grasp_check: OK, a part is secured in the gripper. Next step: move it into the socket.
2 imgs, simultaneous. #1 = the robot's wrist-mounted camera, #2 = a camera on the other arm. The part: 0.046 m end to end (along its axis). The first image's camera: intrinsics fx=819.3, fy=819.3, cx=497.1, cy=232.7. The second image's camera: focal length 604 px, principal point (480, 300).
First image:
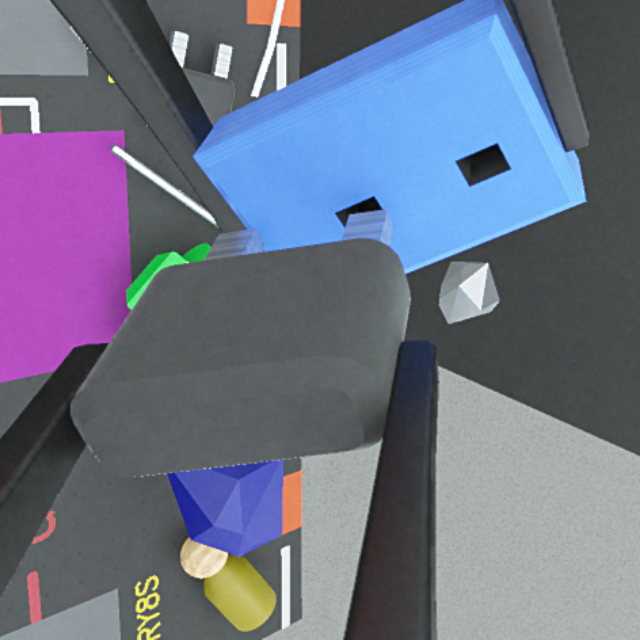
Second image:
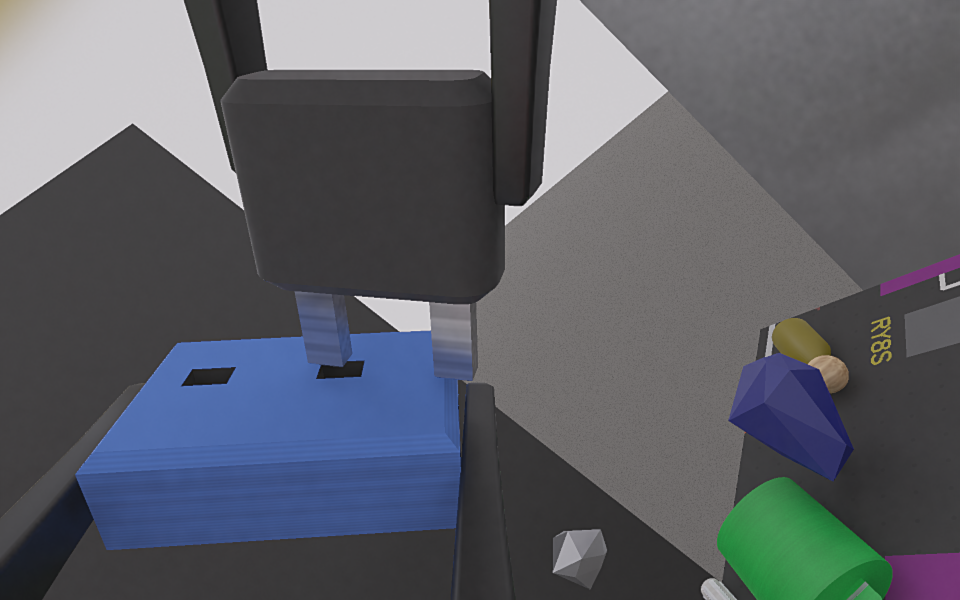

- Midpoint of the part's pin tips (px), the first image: (306, 230)
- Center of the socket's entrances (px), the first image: (421, 191)
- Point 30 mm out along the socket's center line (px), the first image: (403, 305)
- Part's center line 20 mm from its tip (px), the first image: (277, 302)
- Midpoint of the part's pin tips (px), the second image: (392, 367)
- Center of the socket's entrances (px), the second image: (275, 372)
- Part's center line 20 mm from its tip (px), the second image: (380, 256)
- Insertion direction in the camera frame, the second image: [0.03, 0.90, 0.44]
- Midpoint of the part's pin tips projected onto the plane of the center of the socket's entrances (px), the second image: (393, 374)
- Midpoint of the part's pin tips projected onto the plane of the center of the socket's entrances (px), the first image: (308, 226)

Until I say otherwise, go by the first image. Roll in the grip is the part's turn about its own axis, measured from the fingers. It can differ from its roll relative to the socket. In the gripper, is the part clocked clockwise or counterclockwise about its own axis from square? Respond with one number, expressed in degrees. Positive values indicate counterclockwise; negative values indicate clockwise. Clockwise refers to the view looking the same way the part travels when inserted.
+8.7

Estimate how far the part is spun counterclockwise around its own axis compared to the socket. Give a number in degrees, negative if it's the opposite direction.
-15.7

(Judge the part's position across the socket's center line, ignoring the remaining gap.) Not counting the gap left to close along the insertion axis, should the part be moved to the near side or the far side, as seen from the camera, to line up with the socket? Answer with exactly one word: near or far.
near

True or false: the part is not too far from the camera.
False

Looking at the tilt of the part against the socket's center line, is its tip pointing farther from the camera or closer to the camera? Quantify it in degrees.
1.0 degrees farther

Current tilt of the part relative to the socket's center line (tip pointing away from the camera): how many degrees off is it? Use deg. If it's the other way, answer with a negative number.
+1.0
